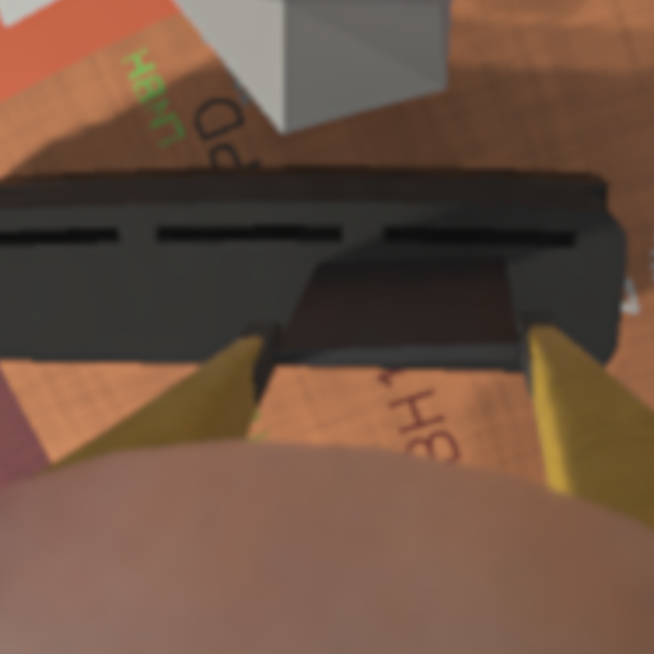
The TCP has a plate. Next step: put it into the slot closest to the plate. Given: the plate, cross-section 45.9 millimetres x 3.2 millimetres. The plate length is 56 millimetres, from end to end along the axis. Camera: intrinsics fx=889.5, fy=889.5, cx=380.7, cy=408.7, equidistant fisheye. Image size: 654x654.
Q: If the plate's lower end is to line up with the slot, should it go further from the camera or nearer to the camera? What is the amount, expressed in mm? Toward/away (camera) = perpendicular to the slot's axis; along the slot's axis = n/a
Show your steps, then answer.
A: Leading end at (410, 265), slot at (480, 236)
Gap along the axis ≈ 0.5 mm
Pushed straight in, it lands at (410, 264)
Its miss has a component of 27.9 px further from the camera
Scale that way ≈ 3.98 px/mm
Offset = 27.9 / 3.98 = 7.0 mm
=> Nearer, 7.0 mm
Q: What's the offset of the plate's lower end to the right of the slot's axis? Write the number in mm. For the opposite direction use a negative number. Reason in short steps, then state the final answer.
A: Leading end at (410, 265), slot at (480, 236)
Gap along the axis ≈ 0.5 mm
Pushed straight in, it lands at (410, 264)
Its miss has a component of 69.7 px to the left
Scale that way ≈ 4.14 px/mm
Offset = 69.7 / 4.14 = 16.8 mm
=> -16.8
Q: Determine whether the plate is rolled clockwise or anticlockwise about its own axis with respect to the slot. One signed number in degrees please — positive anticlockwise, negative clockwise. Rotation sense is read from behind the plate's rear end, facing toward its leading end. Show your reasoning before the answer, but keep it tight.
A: Across its leading end, its midline runs from (317, 269) to (505, 262)
Matched to the slot, that would run from (316, 263) to (505, 268)
So it's rolled about 4° anticlockwise
=> +4
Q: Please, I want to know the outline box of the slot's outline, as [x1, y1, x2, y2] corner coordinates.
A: [382, 225, 577, 249]
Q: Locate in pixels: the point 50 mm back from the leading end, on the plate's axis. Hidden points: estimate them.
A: (398, 343)
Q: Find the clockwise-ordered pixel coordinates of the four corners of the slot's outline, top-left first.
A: (382, 225), (577, 231), (576, 249), (382, 243)
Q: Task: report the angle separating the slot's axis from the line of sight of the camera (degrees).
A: 14 degrees
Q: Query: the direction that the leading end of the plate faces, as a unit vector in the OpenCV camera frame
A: [0.08, -0.45, 0.89]
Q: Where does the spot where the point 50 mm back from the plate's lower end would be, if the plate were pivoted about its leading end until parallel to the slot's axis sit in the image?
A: (401, 337)
